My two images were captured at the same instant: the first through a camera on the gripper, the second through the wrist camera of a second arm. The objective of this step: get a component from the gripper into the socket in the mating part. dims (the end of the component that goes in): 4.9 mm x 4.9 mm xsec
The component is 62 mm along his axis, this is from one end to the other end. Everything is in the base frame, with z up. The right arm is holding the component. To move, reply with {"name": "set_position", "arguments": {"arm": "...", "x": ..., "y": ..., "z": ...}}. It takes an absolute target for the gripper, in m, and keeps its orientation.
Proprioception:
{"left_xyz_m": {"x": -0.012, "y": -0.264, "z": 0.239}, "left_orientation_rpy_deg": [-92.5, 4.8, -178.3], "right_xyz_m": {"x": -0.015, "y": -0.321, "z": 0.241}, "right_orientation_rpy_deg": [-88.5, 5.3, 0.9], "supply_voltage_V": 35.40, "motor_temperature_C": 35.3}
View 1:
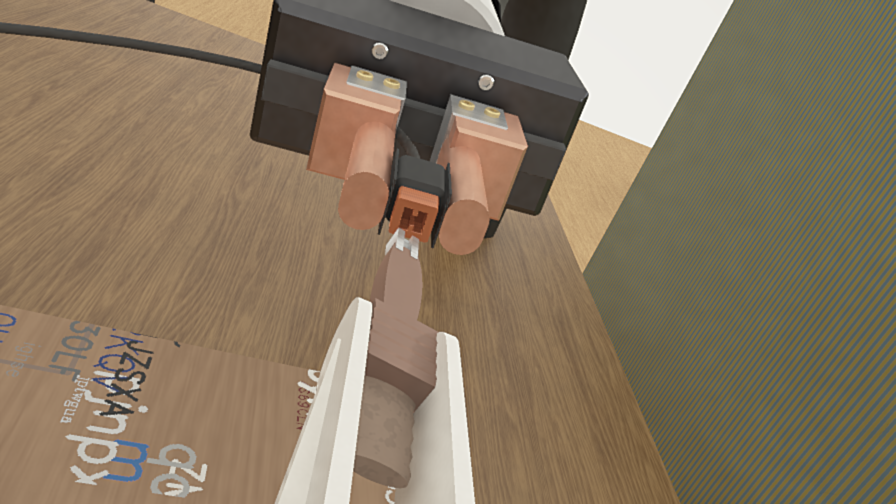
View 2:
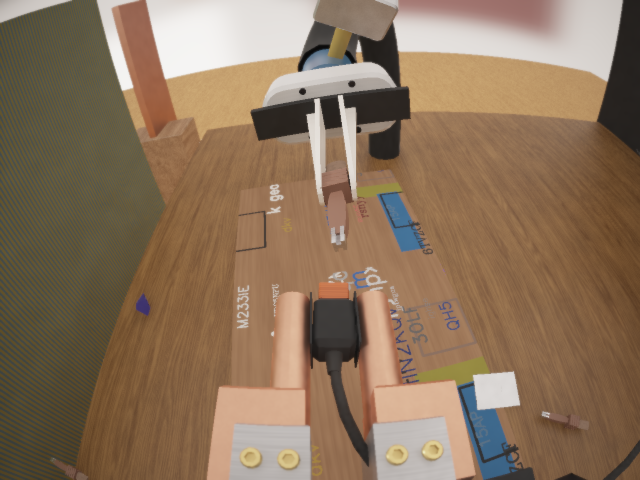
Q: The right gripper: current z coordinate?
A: 0.241 m
